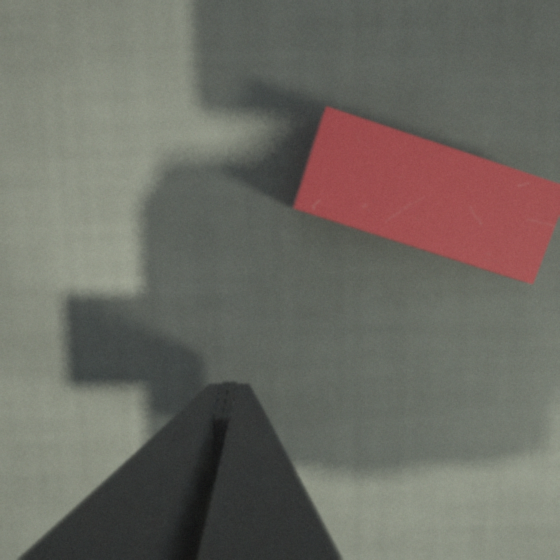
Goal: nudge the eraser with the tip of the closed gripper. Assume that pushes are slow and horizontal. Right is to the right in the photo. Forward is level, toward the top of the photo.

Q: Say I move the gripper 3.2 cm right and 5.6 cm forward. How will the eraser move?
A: It slides, and turns clockwise by about 30° (seen from above).

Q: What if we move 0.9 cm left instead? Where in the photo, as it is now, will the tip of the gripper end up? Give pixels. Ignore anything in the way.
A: [194, 413]
